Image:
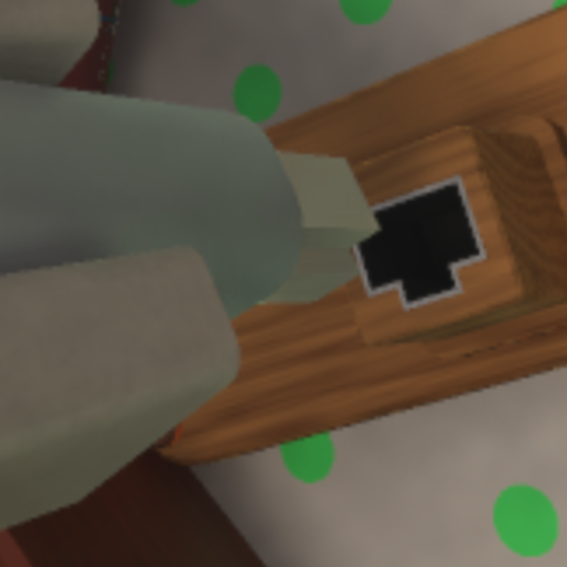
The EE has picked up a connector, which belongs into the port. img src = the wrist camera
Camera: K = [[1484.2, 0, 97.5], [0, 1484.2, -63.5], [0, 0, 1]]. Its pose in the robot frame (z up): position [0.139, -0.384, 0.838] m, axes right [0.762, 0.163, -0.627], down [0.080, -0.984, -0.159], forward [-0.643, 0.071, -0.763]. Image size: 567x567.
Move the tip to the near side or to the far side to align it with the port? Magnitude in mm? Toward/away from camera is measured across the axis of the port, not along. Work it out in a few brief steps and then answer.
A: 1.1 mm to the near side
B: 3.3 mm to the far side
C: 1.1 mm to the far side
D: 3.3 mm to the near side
Tip at [311, 227], port at [413, 236]
Gap along the axis ≈ 20.7 mm
Pushed straight in, it lands at [424, 229]
Its miss has a component of 10.9 px to the near side
Scale that way ≈ 9.62 px/mm
Offset = 10.9 / 9.62 = 1.1 mm
Answer: C
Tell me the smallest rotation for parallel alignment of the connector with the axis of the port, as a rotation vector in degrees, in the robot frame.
[0, 0, 0]
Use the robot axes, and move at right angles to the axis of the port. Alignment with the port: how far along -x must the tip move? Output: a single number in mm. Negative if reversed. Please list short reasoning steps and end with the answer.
Move toward the bottom of the picture ≈ 0.7 mm, along [0.19, -0.98, 0.00]
Move to the far side ≈ 1.1 mm, along [-0.98, -0.19, 0.00]
x: 0.7 × 0.19 + 1.1 × -0.98 = -0.9 mm
Answer: 0.9
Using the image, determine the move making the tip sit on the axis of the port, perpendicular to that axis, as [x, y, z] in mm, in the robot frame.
[-1.0, -0.9, 0.0]
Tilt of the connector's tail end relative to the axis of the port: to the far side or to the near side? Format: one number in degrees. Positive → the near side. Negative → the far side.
0
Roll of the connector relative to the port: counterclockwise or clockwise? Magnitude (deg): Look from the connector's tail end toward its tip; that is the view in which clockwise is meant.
11° counterclockwise
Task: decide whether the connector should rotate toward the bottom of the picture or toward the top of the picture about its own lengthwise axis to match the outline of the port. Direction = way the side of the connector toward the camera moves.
down
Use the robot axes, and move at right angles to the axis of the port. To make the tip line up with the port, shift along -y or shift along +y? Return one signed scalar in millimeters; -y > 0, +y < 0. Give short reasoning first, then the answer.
Move toward the bottom of the picture ≈ 0.7 mm, along [0.19, -0.98, 0.00]
Move to the far side ≈ 1.1 mm, along [-0.98, -0.19, 0.00]
y: 0.7 × -0.98 + 1.1 × -0.19 = -0.9 mm
Answer: 0.9
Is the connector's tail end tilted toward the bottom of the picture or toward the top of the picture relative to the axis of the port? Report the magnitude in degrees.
1° up
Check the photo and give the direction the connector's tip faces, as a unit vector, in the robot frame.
[0.01, -0.01, -1.00]
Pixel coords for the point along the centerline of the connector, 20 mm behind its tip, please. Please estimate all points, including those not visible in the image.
[169, 222]
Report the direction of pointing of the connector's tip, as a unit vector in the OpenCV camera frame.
[0.63, 0.17, 0.76]
